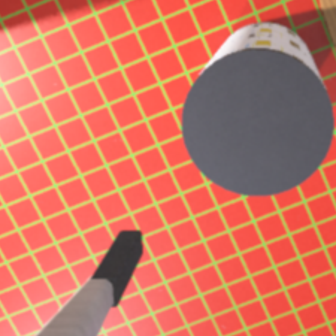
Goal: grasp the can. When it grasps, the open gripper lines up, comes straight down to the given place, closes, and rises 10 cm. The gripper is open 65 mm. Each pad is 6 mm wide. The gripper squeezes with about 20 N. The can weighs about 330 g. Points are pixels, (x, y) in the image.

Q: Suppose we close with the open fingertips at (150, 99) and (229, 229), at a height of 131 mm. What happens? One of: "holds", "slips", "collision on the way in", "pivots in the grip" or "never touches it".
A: never touches it
